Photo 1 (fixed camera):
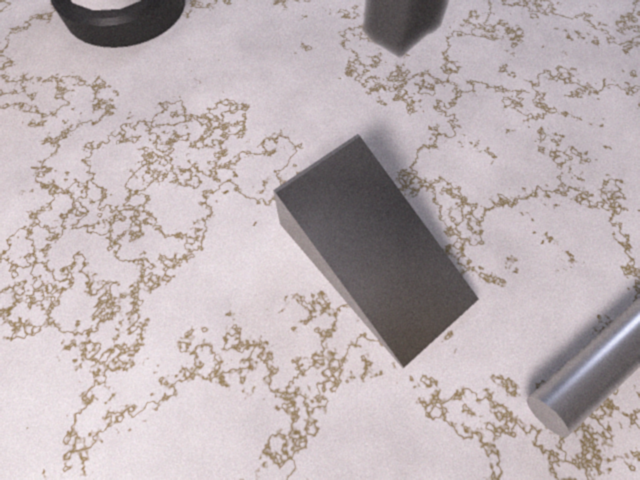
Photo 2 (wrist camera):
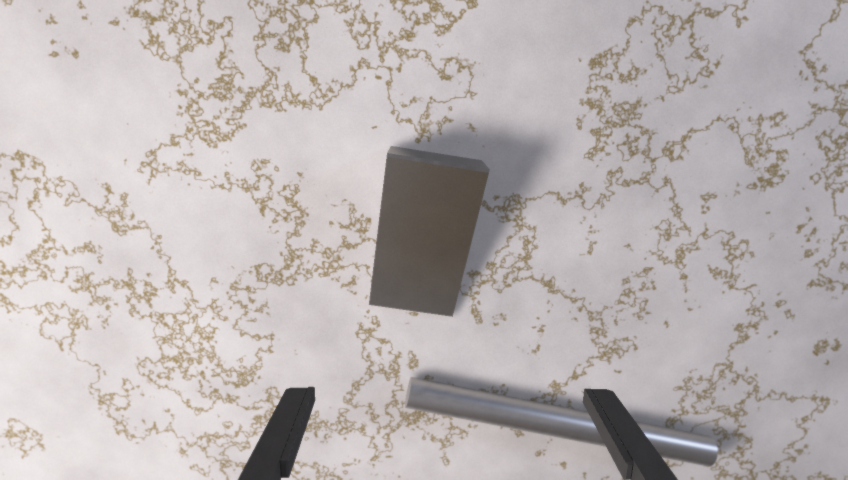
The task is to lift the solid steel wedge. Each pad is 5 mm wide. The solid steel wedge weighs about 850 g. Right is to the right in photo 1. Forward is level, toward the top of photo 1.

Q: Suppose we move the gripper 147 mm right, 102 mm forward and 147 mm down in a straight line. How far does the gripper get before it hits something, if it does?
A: All the way
